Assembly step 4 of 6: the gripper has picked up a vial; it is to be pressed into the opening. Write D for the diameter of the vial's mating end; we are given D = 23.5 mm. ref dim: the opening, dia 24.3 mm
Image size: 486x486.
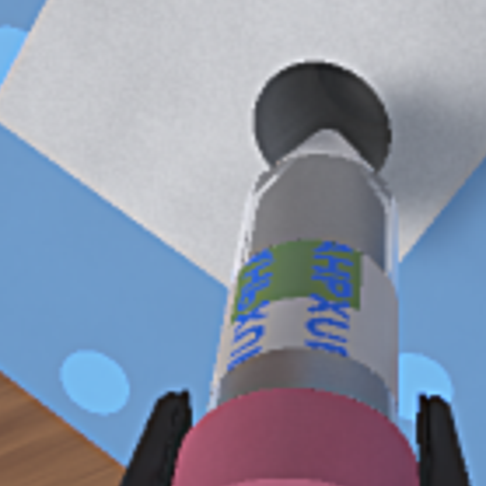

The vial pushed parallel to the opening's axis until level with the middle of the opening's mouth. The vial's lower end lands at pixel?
[331, 139]
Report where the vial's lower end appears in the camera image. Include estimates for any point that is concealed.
[327, 144]
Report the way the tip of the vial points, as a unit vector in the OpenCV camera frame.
[0.00, -0.58, 0.81]
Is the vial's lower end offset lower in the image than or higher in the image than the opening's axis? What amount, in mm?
1.5 mm lower
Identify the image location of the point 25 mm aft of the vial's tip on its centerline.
[320, 233]
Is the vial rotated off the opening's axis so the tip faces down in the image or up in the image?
up
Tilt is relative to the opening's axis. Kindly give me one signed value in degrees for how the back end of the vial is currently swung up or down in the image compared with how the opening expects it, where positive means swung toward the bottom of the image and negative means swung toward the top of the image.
+11.1°
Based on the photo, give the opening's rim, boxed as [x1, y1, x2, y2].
[253, 61, 390, 196]
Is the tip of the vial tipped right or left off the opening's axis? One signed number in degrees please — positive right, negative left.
-12.6
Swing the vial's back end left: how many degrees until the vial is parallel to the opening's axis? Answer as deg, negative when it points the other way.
12.6
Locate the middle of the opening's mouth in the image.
[321, 130]
